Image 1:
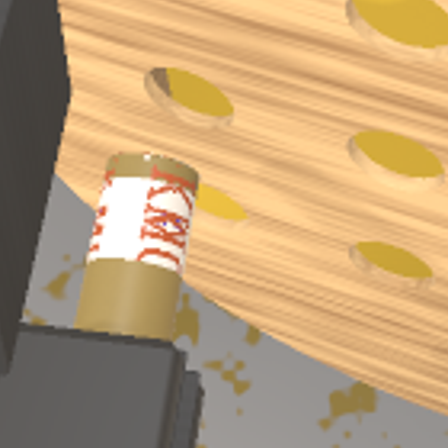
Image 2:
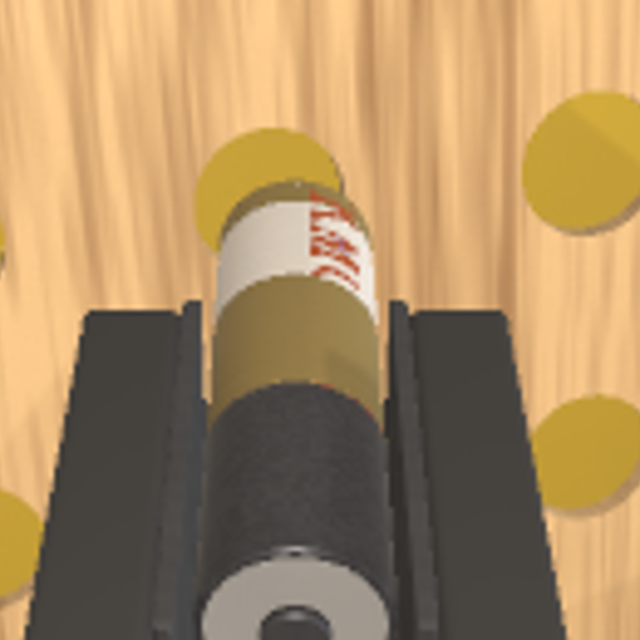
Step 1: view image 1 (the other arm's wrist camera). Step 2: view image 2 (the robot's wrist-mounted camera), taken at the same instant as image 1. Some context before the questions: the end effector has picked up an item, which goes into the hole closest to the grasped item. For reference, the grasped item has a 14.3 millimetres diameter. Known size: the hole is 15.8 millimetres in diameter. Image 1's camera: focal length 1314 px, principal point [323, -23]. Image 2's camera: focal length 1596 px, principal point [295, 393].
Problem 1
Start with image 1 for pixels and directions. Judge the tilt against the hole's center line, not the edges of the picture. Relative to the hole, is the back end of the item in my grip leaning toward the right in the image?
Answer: Yes
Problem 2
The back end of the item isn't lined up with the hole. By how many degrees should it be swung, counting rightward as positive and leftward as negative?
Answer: -16°
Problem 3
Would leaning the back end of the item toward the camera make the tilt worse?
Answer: No
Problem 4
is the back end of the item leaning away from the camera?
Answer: yes
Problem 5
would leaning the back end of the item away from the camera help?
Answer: no
